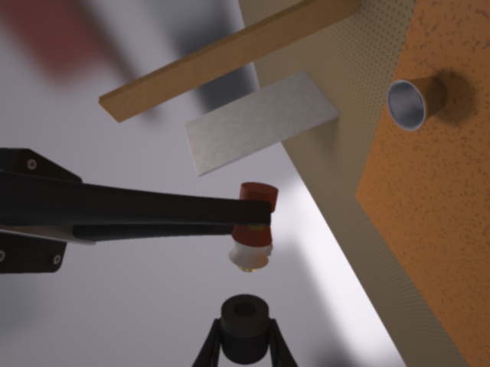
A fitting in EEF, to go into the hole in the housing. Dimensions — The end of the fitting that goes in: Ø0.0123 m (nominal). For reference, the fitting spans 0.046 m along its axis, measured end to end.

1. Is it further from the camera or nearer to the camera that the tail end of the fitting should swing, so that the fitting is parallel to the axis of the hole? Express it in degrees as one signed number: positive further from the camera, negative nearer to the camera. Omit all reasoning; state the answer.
6

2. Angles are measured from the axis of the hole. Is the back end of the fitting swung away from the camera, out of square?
No

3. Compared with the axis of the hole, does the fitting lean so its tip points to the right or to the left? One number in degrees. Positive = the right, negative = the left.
-8

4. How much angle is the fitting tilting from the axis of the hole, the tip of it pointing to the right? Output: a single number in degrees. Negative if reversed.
-8
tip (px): [247, 265]
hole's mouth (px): [245, 308]
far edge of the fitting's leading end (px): [247, 260]
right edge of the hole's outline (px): [256, 308]
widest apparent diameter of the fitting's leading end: 21 px
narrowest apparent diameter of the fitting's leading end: 12 px
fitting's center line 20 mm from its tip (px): [252, 233]
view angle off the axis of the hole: 53°

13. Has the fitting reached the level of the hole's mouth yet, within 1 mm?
no
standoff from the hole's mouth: 27.3 mm
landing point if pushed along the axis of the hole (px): [247, 310]
